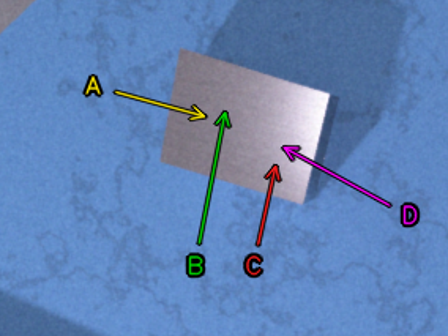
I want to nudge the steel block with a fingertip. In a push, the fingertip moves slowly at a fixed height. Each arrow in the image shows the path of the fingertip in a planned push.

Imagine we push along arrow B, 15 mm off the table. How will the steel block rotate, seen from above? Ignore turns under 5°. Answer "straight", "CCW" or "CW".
CW
